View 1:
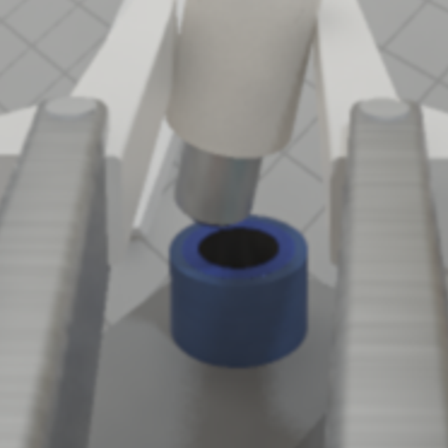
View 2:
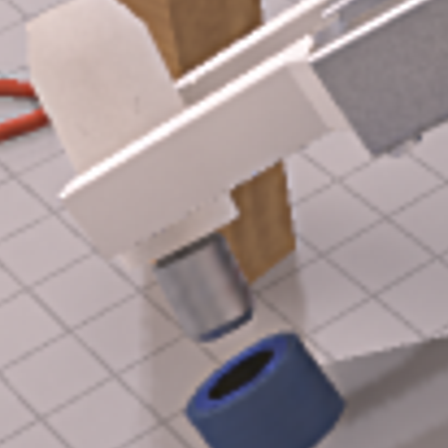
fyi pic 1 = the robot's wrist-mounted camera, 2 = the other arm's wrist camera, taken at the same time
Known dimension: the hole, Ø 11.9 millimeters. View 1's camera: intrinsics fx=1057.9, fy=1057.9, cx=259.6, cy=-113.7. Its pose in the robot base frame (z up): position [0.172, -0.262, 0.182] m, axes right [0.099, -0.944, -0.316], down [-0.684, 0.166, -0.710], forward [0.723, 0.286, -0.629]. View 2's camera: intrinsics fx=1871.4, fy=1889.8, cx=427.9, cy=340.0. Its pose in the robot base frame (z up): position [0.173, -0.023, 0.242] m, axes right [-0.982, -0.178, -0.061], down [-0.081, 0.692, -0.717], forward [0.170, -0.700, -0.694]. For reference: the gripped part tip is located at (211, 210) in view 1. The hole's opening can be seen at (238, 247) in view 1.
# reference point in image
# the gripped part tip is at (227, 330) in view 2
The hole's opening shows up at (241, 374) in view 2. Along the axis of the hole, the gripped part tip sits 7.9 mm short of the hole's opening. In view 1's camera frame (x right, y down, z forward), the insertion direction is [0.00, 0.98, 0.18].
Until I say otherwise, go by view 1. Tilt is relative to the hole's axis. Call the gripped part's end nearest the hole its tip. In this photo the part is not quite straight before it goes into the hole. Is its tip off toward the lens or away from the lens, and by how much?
Away from the lens, 6.2°
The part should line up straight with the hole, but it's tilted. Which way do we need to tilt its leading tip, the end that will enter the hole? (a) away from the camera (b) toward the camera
b
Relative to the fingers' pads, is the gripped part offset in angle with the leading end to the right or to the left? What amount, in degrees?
10.9° left
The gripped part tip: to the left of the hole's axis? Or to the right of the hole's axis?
Left
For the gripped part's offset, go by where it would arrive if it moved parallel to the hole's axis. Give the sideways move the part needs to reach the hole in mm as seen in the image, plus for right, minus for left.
+3.9 mm
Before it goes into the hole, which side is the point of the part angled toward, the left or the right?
It's angled toward the left.
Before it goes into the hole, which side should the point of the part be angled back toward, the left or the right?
It should be angled back toward the right.
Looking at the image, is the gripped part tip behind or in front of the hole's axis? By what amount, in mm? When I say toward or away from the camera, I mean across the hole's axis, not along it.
3.9 mm in front
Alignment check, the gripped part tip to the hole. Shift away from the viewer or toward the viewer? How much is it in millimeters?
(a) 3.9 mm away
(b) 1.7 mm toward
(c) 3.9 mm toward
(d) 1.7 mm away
a
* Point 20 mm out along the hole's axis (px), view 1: (237, 117)
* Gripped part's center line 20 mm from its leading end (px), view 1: (236, 82)
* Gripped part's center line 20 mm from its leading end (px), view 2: (163, 203)
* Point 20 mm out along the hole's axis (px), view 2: (160, 265)
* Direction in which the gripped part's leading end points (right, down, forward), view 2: [0.43, 0.88, 0.18]
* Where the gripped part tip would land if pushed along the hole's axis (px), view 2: (259, 373)
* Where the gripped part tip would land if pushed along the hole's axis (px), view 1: (211, 262)
